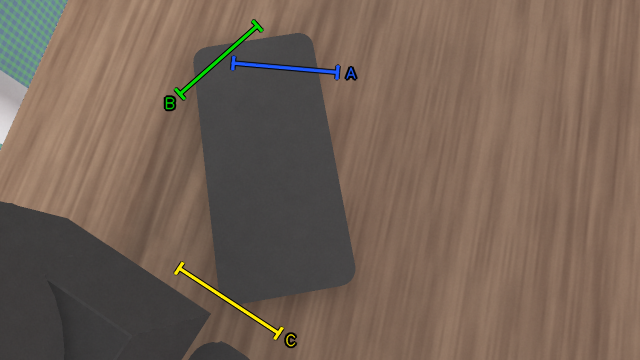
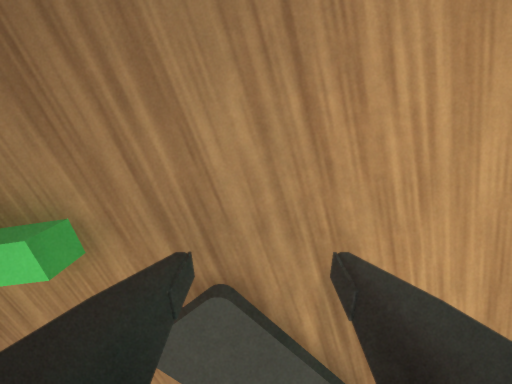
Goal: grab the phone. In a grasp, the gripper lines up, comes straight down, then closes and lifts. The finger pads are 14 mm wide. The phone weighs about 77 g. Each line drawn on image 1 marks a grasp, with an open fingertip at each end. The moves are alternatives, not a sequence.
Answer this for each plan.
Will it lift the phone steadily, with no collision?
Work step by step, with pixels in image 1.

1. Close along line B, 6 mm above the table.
Open fingertips: [180, 93] and [257, 25]
Way in: clear.
The fingers overlap it by 3 mm from their tips.
They meet a corner or a slope.
That's too steep for friction to hold.
Answer: No

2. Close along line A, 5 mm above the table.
Open fingertips: [233, 63] and [337, 72]
Way in: a finger hits the phone at [231, 49].
Answer: No
